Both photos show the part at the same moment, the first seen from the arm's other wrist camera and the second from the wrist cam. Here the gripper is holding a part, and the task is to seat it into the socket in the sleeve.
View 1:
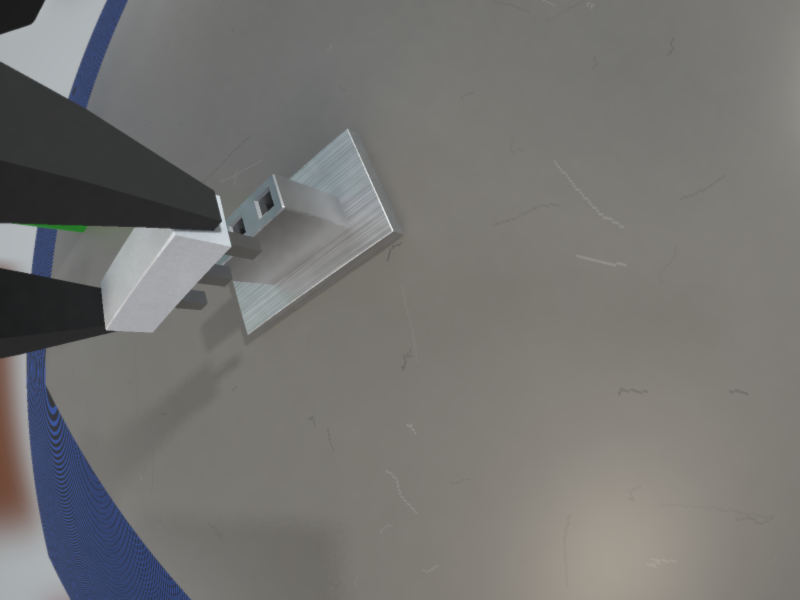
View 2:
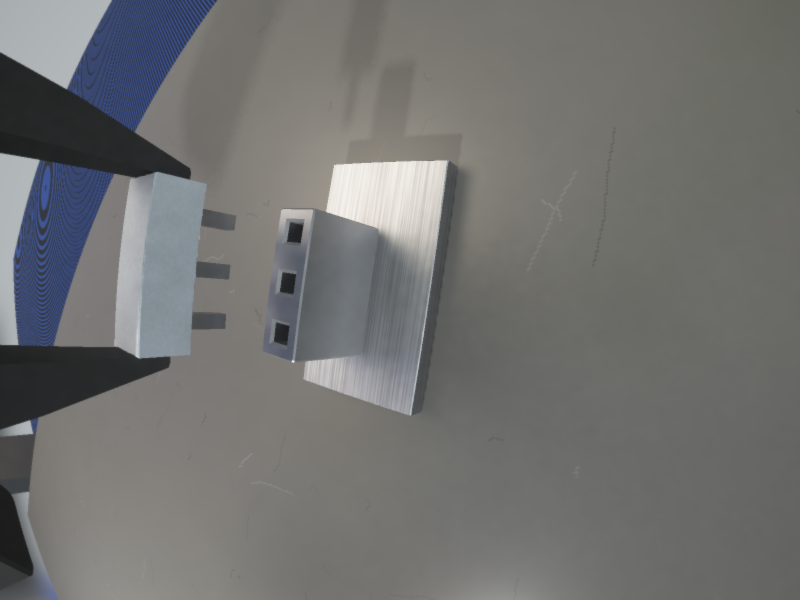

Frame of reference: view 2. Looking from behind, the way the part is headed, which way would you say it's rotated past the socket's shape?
Counterclockwise.

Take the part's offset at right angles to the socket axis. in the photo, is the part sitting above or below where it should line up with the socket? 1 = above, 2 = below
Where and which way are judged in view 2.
1

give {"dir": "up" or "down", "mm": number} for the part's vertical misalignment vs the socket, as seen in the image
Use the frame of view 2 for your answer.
{"dir": "up", "mm": 1.2}

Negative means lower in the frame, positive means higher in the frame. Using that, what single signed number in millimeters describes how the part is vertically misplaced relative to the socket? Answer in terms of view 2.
+1.2 mm

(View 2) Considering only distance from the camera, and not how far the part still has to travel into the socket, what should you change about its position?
Move it closer to the camera

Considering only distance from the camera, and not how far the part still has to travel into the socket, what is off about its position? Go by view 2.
It is too far from the camera

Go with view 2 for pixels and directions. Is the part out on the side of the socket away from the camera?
Yes

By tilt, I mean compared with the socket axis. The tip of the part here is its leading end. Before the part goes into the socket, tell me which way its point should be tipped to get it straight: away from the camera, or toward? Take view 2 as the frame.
Toward
